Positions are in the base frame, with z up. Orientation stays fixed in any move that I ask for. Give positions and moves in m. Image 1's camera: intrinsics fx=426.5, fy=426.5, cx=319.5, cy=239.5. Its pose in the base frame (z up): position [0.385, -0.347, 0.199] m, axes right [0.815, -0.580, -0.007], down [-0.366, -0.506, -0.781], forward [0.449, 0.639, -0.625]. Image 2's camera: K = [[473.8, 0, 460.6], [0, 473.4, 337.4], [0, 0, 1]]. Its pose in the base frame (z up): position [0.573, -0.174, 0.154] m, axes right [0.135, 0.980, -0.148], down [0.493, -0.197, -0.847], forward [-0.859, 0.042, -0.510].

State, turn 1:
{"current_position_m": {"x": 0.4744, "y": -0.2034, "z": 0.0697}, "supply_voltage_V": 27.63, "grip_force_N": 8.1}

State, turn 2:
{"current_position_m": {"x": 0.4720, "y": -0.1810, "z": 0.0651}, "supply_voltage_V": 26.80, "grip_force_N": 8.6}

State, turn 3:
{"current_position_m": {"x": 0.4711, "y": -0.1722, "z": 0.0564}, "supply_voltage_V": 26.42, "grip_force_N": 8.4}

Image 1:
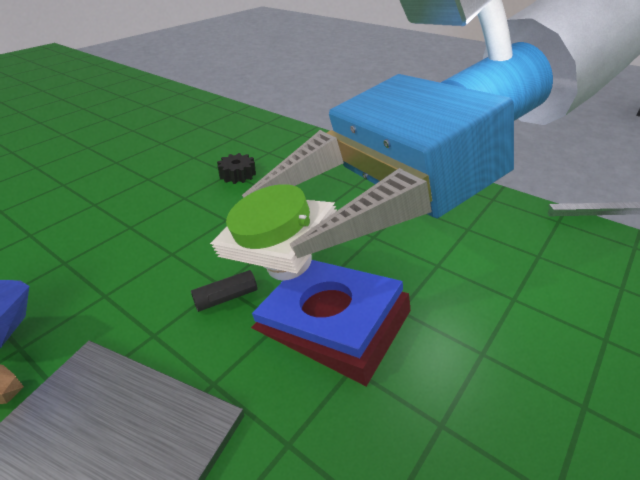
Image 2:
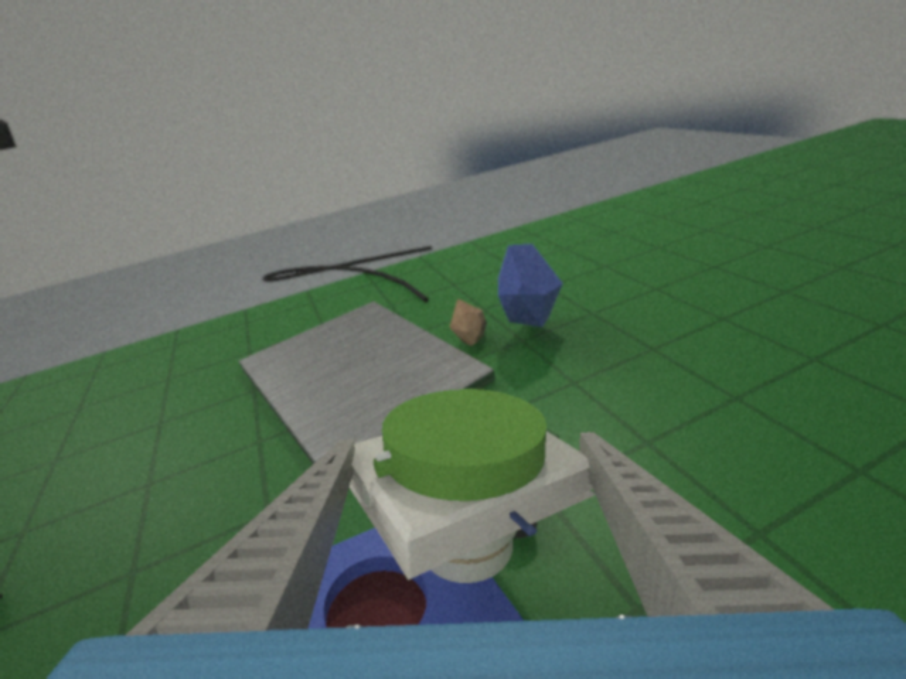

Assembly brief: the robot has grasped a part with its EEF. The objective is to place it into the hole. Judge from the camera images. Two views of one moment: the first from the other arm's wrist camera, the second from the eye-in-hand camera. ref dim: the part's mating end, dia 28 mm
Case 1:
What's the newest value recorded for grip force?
8.4 N
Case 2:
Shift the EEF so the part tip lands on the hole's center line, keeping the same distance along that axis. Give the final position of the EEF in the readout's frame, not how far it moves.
{"x": 0.4751, "y": -0.1997, "z": 0.0614}
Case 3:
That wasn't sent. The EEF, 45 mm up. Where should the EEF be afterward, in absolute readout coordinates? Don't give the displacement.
{"x": 0.4711, "y": -0.1722, "z": 0.1014}
